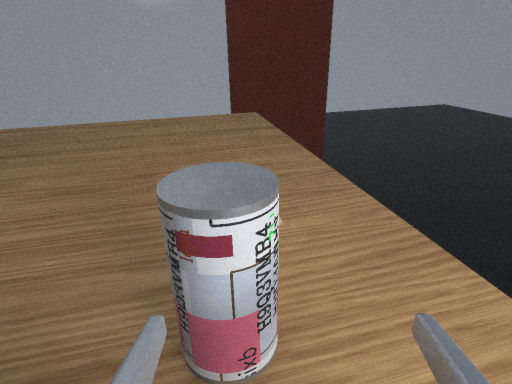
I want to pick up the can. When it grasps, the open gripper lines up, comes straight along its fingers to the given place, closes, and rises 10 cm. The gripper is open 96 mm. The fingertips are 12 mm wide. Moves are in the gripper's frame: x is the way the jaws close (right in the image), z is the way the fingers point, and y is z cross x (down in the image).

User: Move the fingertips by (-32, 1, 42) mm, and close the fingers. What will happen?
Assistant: It slips out as the fingers close.

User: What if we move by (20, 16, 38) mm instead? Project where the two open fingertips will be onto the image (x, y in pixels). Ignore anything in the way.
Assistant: (228, 288) and (414, 286)
